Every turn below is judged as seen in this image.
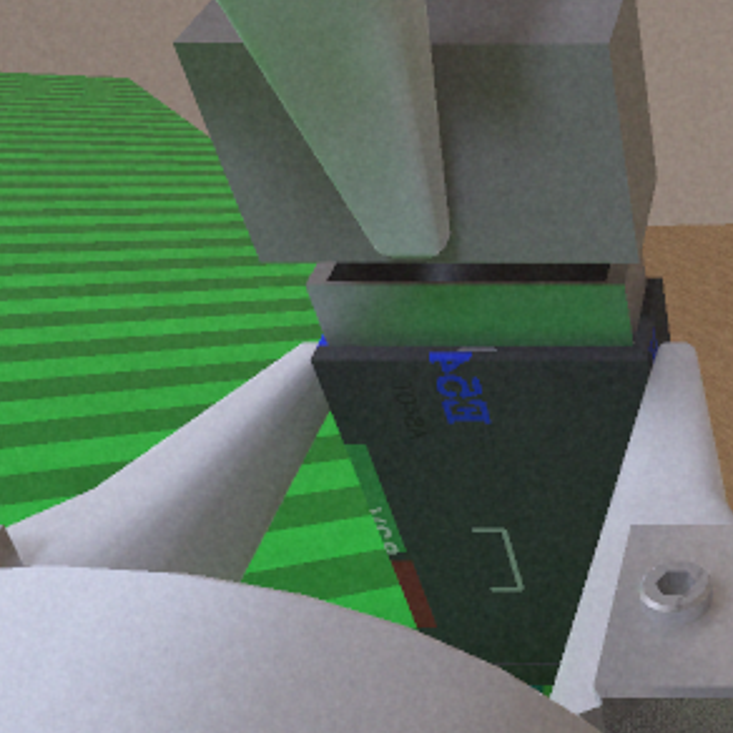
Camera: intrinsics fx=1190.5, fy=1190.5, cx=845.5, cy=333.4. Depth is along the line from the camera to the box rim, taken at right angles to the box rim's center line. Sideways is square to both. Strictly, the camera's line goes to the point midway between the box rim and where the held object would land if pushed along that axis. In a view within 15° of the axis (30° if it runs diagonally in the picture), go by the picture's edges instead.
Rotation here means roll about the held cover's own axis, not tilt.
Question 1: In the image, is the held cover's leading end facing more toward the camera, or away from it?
Away
